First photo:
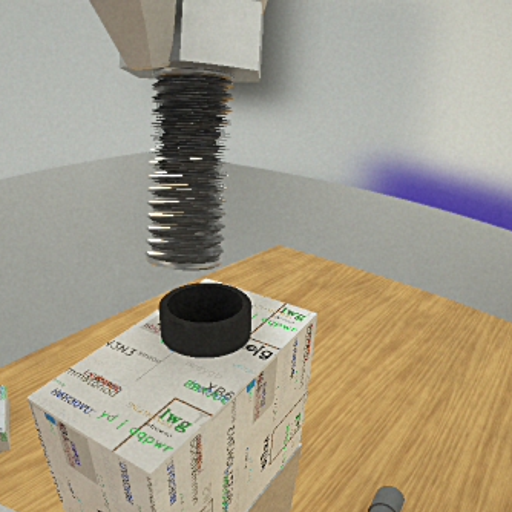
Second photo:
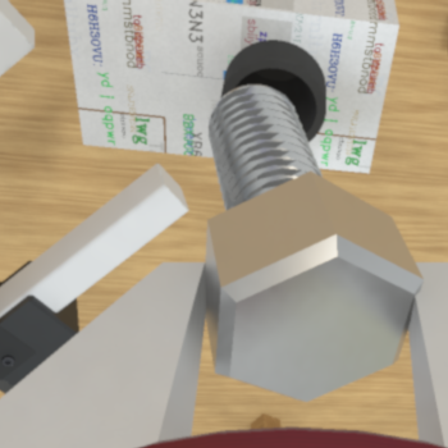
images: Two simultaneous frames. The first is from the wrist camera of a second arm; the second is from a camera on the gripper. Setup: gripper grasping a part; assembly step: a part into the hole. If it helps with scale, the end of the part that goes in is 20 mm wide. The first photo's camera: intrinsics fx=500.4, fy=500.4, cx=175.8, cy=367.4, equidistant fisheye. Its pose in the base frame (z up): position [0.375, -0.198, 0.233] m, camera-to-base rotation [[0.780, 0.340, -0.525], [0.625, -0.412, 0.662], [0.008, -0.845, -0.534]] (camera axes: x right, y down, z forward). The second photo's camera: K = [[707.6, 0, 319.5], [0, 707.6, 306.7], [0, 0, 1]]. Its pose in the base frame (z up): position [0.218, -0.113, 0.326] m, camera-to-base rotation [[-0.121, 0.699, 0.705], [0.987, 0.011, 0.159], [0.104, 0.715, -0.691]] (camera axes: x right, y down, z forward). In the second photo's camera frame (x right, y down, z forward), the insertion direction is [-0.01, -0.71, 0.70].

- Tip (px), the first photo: [183, 261]
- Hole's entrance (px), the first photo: [205, 302]
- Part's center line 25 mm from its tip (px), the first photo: [188, 163]
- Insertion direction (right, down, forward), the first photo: [0.05, 0.80, 0.60]
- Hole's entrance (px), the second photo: [273, 108]
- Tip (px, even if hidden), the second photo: [252, 124]
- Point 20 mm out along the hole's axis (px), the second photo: [269, 156]
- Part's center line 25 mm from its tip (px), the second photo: [272, 188]
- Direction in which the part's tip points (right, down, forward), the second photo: [-0.23, -0.67, 0.70]
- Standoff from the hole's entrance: 13 mm
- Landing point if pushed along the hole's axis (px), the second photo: [255, 95]
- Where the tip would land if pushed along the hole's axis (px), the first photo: [186, 306]
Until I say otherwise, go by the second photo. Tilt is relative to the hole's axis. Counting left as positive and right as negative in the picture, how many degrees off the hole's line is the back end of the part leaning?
-13°
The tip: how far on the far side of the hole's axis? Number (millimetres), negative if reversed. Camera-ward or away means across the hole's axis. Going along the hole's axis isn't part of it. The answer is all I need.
-3
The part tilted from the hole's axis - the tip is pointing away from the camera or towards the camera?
Away
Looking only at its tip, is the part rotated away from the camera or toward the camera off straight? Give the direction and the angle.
Away from the camera, 3°
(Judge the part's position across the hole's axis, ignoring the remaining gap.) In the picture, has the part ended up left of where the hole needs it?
Yes
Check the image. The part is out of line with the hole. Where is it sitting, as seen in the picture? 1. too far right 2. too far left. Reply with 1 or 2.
2
